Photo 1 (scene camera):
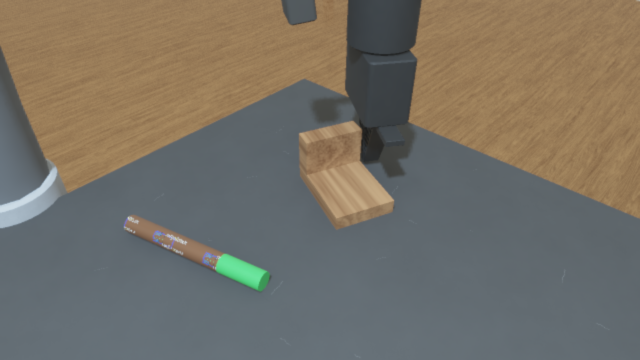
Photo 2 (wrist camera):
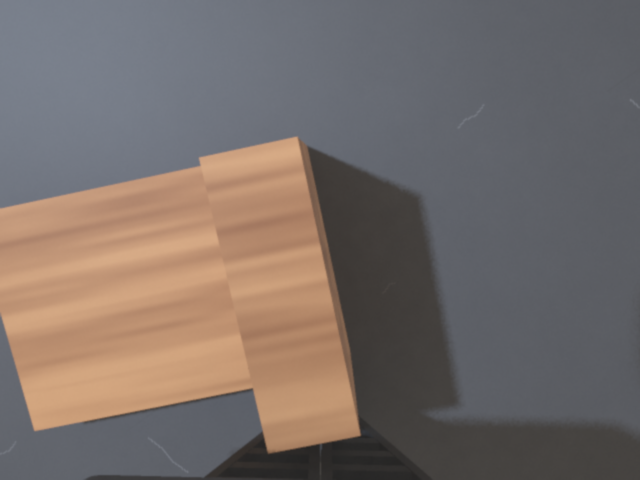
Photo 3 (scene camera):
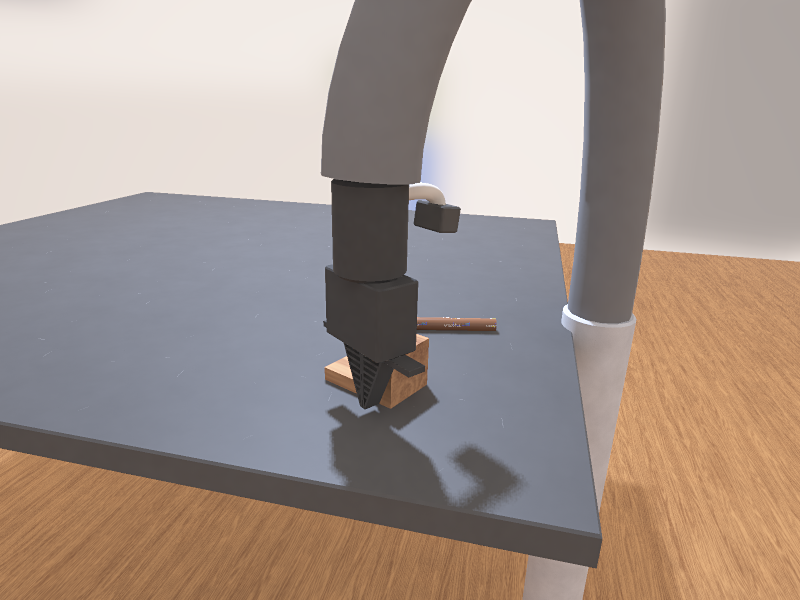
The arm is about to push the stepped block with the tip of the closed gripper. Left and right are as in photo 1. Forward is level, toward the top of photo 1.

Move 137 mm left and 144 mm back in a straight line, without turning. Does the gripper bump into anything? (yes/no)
yes
